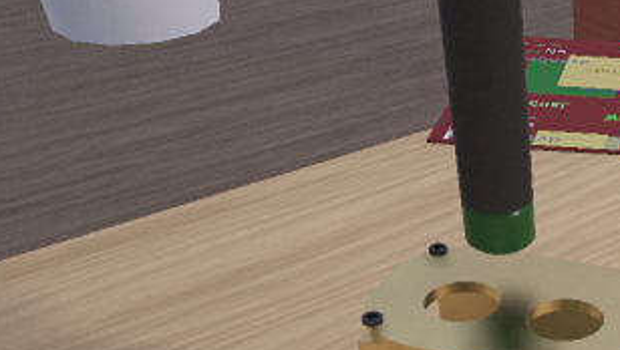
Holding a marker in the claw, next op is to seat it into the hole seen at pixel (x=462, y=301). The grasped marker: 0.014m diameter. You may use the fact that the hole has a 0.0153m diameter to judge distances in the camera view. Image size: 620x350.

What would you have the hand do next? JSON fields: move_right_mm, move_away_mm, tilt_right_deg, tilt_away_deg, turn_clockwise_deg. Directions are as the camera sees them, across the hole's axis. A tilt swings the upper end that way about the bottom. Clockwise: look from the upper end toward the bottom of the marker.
{"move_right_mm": -8.7, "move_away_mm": -9.4, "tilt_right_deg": 0, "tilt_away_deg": 3, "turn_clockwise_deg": 0}

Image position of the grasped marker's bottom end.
x=500, y=239

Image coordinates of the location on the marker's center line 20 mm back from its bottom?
x=492, y=146

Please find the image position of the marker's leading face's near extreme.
x=503, y=255

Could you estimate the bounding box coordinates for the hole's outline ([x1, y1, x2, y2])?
[423, 281, 501, 321]

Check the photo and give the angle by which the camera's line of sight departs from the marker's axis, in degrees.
59.0

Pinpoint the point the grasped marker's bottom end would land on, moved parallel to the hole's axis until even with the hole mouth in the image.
x=503, y=274
